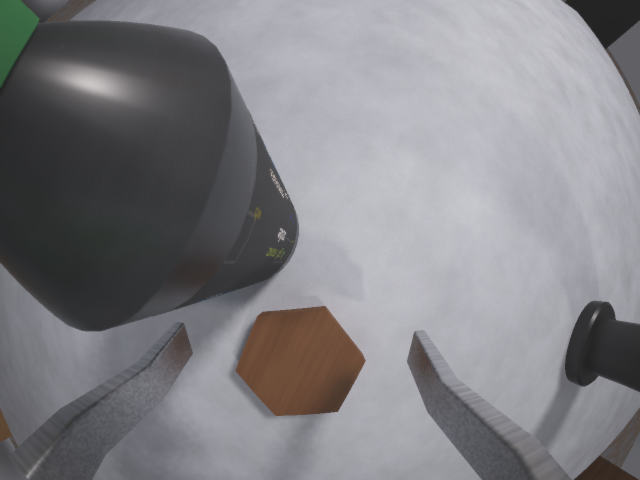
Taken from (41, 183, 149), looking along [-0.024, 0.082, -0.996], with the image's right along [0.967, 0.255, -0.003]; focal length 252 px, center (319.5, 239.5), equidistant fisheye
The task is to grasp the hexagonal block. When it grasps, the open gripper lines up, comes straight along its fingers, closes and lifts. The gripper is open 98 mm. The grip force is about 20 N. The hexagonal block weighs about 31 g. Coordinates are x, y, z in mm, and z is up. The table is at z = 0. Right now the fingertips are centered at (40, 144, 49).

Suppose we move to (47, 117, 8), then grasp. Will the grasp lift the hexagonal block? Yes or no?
Yes

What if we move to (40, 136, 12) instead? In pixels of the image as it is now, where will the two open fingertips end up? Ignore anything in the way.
(216, 334) and (384, 340)

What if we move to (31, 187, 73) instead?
(160, 239) and (443, 243)

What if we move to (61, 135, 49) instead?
(226, 373) and (441, 371)
